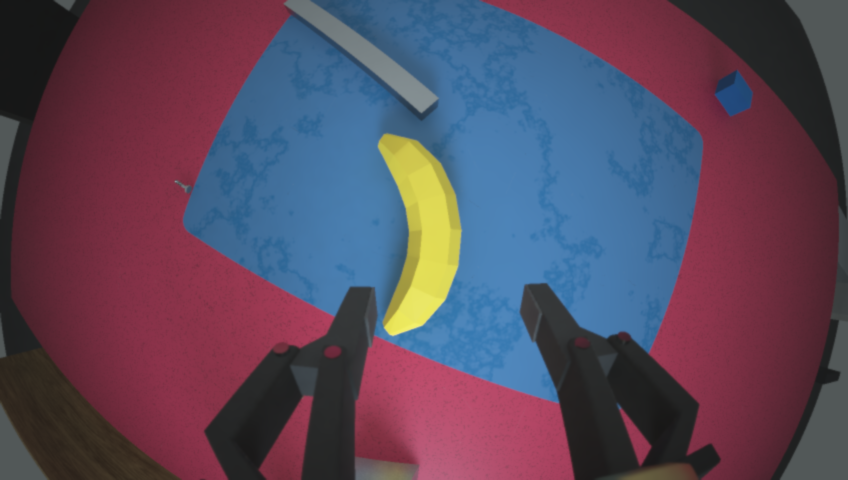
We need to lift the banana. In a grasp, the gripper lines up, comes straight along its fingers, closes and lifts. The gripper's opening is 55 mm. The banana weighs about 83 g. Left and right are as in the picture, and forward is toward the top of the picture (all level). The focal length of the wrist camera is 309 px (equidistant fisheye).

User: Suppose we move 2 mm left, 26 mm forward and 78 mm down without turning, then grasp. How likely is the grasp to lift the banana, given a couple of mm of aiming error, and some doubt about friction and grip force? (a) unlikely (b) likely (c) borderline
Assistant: c

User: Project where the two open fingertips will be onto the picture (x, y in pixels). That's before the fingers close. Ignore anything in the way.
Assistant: (392, 238) and (480, 237)

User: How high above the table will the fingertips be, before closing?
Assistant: 26 mm
